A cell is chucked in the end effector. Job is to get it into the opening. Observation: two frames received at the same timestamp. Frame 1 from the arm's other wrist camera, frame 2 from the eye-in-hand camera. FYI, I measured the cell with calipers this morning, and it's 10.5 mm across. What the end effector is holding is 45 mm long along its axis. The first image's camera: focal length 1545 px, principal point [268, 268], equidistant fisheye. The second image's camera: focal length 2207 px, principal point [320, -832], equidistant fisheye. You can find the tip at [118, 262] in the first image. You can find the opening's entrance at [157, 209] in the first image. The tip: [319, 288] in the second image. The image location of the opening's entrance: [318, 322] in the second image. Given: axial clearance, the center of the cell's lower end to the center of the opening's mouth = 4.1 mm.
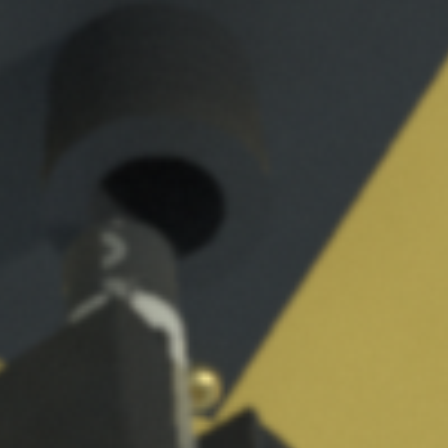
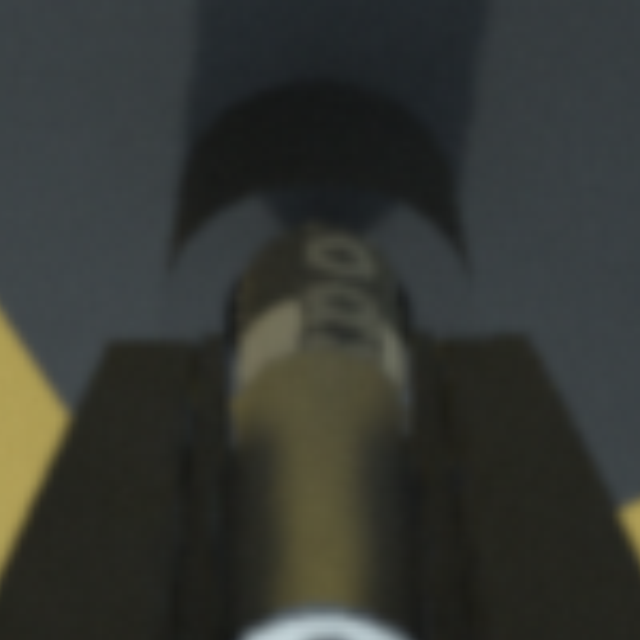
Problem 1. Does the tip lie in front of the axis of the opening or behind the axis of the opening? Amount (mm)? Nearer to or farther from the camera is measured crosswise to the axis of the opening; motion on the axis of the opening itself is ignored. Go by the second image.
In front, 4.9 mm
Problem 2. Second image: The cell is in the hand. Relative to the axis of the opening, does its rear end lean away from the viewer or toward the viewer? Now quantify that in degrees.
Away, 2.2°
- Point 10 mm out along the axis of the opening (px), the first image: [161, 278]
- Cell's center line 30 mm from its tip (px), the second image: [321, 535]
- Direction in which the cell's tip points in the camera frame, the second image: [0.00, 0.00, 1.00]
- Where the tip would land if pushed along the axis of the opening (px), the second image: [318, 262]
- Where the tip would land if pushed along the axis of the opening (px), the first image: [117, 234]
